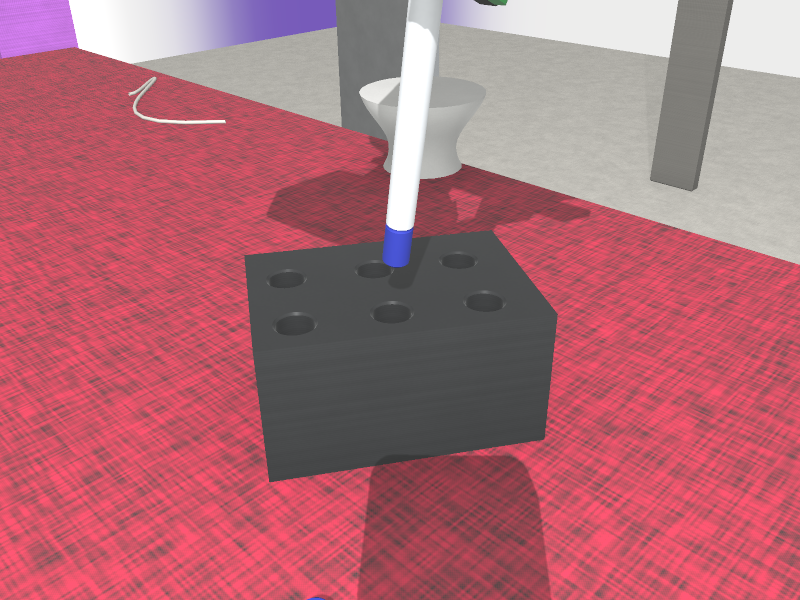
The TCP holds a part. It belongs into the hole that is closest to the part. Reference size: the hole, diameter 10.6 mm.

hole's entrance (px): (392, 311)
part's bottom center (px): (395, 262)
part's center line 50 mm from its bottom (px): (416, 77)
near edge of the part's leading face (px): (395, 267)
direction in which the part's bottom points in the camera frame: [-0.10, 0.77, 0.62]
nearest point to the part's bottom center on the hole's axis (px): (391, 264)
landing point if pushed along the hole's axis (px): (396, 309)

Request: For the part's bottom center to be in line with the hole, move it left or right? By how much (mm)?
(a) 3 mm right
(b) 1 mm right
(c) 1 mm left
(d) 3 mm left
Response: c

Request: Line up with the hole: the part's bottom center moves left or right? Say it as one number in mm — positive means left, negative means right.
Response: 1

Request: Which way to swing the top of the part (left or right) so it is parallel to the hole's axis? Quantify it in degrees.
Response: left, 6°

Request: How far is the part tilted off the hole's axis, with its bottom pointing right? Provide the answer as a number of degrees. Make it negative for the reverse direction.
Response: -6

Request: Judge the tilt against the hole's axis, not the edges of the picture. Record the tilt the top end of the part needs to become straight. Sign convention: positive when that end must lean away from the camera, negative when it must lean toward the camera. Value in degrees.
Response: 9°
